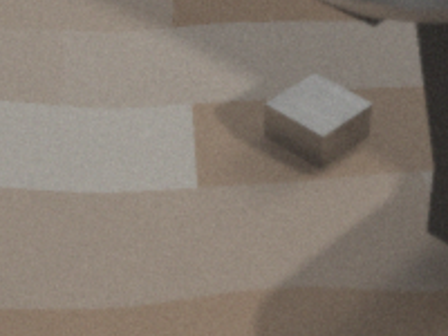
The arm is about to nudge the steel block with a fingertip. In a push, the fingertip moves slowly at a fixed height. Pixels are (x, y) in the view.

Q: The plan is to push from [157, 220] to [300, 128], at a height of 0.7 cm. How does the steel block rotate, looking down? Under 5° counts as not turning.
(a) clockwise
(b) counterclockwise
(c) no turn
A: c
